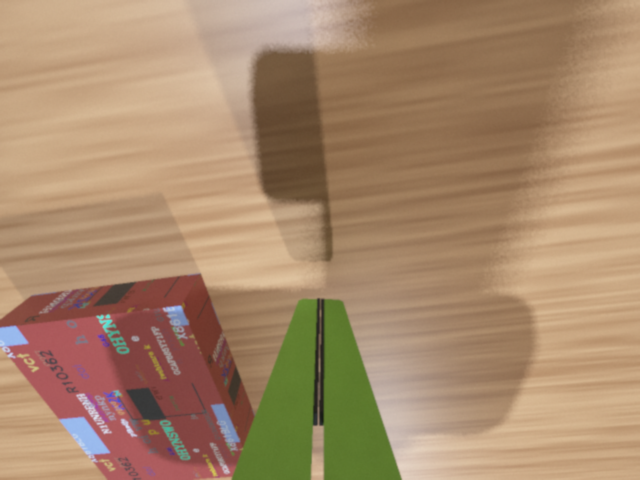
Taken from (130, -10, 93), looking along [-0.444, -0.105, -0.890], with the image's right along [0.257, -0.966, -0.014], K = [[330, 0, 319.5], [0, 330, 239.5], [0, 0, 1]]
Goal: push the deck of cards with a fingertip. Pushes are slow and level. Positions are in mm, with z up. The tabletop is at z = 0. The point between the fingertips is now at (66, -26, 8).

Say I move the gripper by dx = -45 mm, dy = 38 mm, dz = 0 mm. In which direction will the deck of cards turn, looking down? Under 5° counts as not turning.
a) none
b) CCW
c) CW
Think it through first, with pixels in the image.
The push goes from (320, 303) to (187, 375).
In the image, it goes mostly left.
The center of mass is at (151, 391).
The push's line passes through the center of mass.
Pushing left, through the center of mass, slides it with almost no turn.
Answer: a
